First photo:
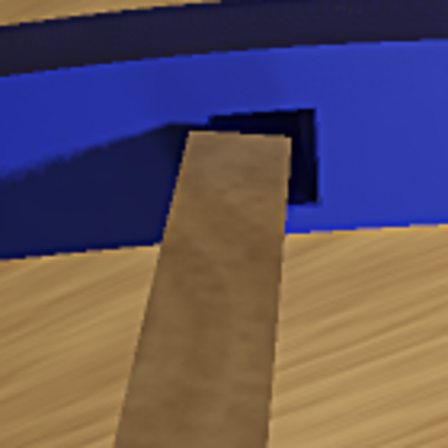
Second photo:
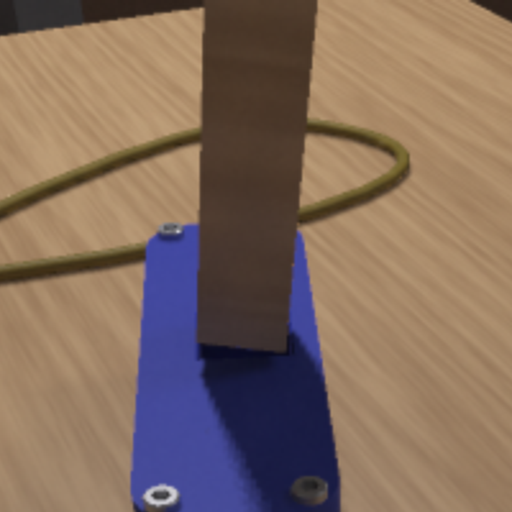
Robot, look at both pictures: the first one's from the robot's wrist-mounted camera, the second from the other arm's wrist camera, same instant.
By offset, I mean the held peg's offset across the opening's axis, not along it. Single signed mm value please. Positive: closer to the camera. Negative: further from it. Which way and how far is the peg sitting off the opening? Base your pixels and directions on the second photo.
4.7
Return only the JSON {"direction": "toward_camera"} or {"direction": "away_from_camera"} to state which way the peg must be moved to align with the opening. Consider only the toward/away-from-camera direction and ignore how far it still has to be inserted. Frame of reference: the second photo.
{"direction": "away_from_camera"}
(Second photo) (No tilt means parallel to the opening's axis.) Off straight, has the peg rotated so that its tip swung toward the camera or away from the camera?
Away from the camera
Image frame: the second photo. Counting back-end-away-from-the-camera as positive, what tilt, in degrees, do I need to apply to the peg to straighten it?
7 degrees
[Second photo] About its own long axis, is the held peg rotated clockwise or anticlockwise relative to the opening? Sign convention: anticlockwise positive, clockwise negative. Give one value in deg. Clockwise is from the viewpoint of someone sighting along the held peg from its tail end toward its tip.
-6
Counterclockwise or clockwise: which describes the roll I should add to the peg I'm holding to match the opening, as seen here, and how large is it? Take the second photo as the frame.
Counterclockwise, 6°.
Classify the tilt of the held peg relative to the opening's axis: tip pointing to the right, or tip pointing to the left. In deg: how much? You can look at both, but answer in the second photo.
Left, 7 degrees
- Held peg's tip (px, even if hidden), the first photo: (239, 175)
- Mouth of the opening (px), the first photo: (264, 161)
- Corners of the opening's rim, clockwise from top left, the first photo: (207, 117), (313, 109), (318, 204), (216, 212)
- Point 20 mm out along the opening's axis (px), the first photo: (272, 209)
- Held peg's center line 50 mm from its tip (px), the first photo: (210, 364)
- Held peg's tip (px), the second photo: (244, 323)
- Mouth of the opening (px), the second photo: (244, 333)
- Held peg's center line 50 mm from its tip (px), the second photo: (259, 68)
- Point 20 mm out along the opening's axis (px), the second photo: (236, 238)
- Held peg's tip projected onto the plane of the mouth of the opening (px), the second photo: (246, 344)
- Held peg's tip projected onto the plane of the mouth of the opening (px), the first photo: (237, 165)
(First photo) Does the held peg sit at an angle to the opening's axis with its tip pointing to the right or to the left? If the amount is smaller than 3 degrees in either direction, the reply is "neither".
Right
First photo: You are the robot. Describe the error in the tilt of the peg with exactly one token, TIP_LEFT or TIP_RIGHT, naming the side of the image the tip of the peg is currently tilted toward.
TIP_RIGHT
